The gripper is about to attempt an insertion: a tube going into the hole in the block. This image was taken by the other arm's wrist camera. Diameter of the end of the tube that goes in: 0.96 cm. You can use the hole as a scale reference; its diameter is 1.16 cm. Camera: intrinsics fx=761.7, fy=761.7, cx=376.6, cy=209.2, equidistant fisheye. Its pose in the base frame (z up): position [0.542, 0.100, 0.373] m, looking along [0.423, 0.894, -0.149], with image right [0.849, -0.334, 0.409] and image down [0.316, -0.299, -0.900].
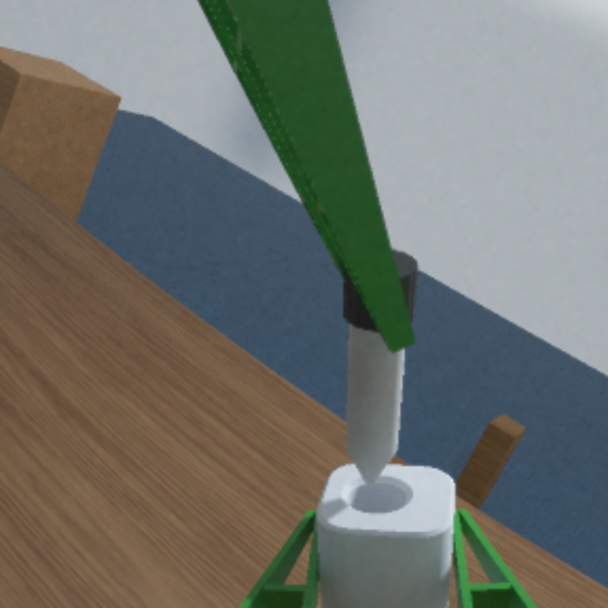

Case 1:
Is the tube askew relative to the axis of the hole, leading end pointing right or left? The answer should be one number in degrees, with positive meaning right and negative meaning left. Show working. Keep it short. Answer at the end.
Leading end at (369, 480)
30 mm back along its center line: (376, 348)
If it were straight, that would be at (368, 335)
The difference has a component of 8.1 px right
At about 5.78 px/mm, that's 8.1 / 5.78 = 1.4 mm
Its rear end leans asin(1.4 / 30) = 3° that way, so its leading end points left
Answer: -3
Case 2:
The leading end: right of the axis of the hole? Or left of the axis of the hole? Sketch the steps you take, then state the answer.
Leading end at (369, 480), hole at (377, 493)
Gap along the axis ≈ 2.7 mm
Pushed straight in, it lands at (369, 491)
Its miss has a component of 7.4 px left
Scale that way ≈ 5.22 px/mm
Offset = 7.4 / 5.22 = 1.4 mm
Answer: Left
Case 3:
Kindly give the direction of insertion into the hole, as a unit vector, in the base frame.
[0.40, -0.11, -0.91]
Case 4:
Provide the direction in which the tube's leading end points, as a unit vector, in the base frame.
[0.41, 0.06, -0.91]
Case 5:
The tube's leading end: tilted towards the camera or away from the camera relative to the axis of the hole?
Away
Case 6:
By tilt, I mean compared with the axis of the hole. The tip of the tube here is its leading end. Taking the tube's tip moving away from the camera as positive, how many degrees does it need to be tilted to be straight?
-9°
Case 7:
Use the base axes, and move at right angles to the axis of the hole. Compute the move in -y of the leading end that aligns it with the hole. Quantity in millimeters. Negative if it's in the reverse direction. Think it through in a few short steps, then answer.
Move right ≈ 1.4 mm, along [0.85, -0.33, 0.41]
Move away from the camera ≈ -0.8 mm, along [0.34, 0.94, 0.04]
y: 1.4 × -0.33 + -0.8 × 0.94 = -1.2 mm
Answer: +1.2
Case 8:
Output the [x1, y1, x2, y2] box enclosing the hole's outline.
[347, 478, 407, 510]
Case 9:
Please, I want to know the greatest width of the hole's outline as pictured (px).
60 px
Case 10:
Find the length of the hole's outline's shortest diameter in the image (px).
32 px
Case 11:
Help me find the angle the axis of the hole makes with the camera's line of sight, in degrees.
57°
